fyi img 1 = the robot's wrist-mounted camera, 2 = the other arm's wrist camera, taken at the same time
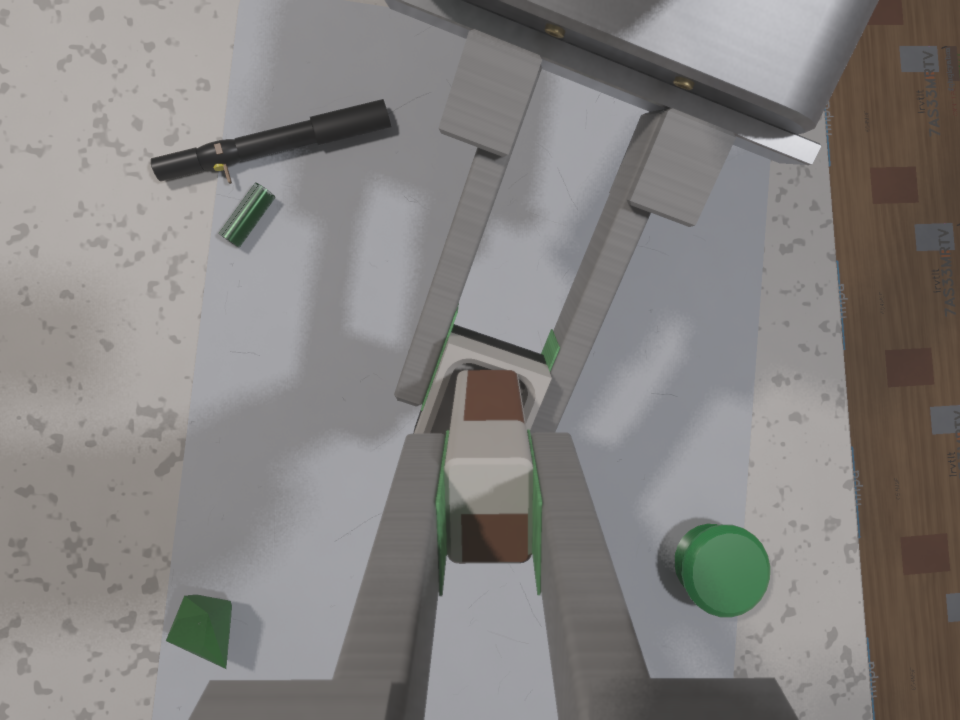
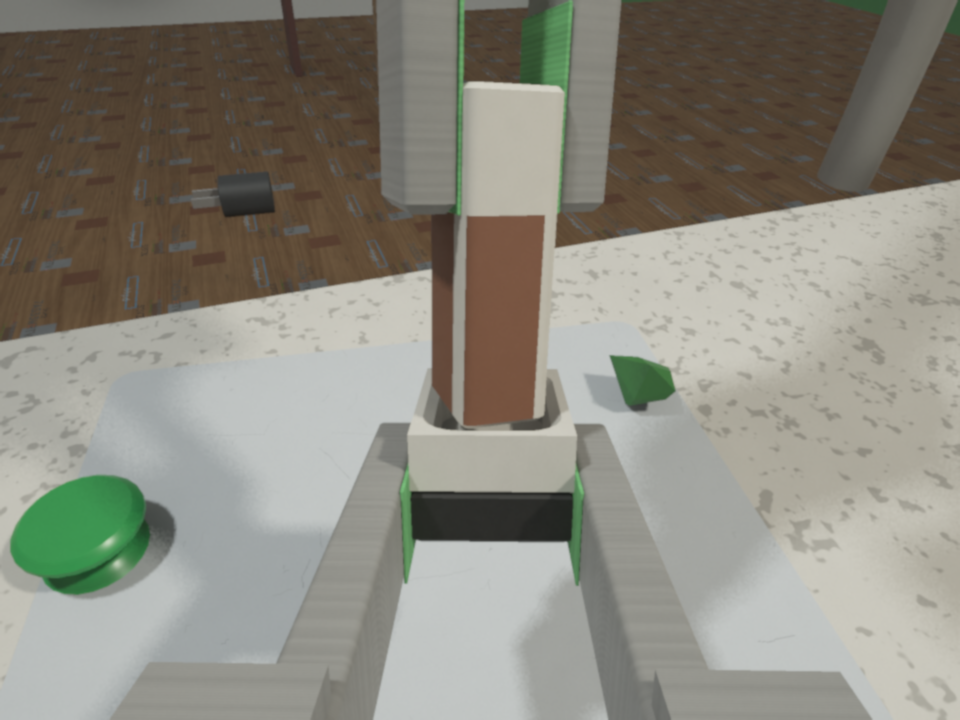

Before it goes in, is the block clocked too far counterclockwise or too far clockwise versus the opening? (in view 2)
counterclockwise
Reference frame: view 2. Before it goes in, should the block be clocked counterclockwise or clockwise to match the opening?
clockwise
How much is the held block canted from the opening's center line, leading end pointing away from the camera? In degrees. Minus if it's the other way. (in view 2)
1
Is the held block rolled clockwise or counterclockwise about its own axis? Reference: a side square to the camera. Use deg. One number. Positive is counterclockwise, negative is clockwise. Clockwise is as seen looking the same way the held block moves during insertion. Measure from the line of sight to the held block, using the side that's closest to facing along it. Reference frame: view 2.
20
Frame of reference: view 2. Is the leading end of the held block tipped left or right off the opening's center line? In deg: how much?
1° left
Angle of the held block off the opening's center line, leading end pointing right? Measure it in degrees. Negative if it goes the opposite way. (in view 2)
-1
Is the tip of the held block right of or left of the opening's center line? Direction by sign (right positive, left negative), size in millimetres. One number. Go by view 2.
-1.5
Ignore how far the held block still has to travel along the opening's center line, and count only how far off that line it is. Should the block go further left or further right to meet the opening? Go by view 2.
right
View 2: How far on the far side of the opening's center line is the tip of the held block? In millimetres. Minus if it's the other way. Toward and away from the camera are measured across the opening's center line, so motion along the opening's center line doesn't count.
-4.1
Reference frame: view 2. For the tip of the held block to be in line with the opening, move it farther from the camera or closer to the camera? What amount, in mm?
4.1 mm farther
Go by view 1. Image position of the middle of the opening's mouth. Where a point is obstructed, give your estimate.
(478, 418)
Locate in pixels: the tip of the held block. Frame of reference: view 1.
(487, 408)
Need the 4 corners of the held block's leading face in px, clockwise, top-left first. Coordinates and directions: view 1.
(460, 372), (514, 372), (514, 442), (461, 443)
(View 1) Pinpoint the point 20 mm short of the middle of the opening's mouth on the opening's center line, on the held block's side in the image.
(478, 448)
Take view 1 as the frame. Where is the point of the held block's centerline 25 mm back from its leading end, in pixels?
(488, 443)
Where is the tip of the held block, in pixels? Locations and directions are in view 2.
(485, 402)
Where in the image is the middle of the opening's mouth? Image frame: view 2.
(492, 397)
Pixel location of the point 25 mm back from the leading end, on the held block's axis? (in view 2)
(488, 283)
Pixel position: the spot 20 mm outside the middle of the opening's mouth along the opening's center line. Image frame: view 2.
(492, 305)
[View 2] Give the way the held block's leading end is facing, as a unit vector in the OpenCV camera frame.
[-0.02, 0.94, 0.34]
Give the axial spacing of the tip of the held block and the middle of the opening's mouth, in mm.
0.6
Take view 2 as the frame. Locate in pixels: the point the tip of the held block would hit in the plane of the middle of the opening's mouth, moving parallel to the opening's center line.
(485, 404)
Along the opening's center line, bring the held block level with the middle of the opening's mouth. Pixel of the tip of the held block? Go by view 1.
(487, 407)
